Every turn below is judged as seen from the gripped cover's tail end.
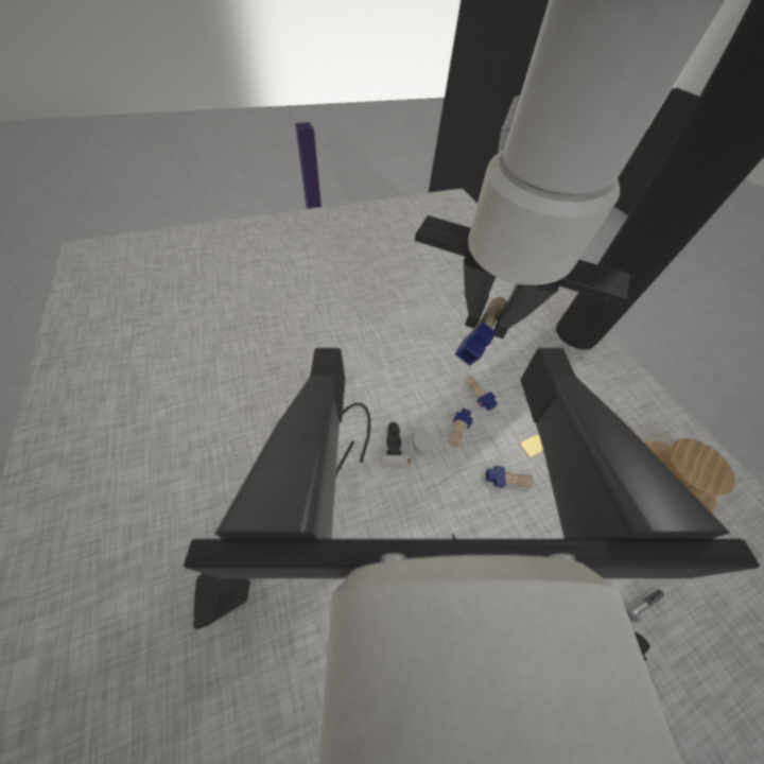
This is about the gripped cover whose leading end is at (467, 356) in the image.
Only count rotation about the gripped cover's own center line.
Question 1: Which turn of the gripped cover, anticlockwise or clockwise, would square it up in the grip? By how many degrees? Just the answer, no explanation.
20° clockwise

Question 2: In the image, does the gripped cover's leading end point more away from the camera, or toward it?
toward
